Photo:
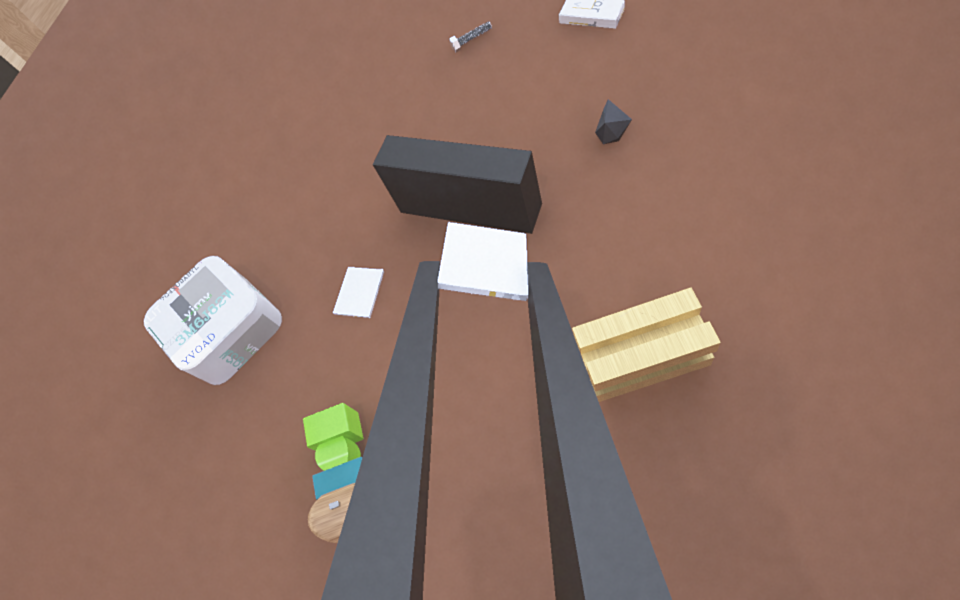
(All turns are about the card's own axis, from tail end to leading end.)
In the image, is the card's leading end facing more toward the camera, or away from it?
away
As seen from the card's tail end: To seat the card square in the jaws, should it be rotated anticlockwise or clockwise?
anticlockwise
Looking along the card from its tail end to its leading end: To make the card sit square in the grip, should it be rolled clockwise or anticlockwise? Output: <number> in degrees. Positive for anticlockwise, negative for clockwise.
7
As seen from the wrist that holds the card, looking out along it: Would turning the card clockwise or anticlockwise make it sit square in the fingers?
anticlockwise
